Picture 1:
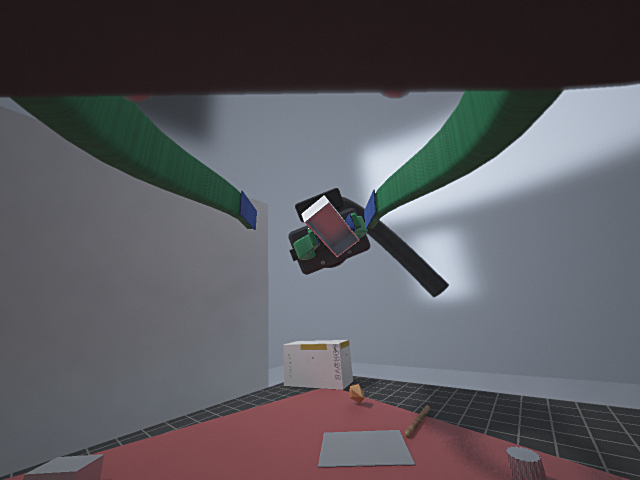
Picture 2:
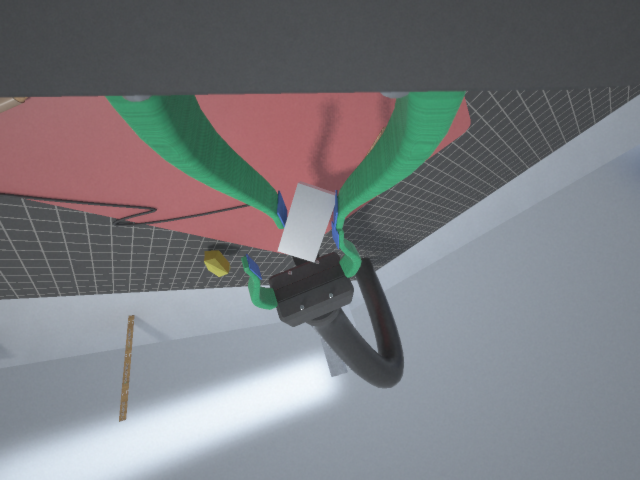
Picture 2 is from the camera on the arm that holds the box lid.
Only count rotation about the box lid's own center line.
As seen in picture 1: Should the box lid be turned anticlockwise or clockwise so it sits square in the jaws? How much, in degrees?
clockwise, 19.1°
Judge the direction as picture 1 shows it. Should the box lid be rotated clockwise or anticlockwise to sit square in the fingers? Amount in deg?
clockwise, 19.1°
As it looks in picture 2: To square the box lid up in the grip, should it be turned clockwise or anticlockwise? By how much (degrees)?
anticlockwise, 19.1°
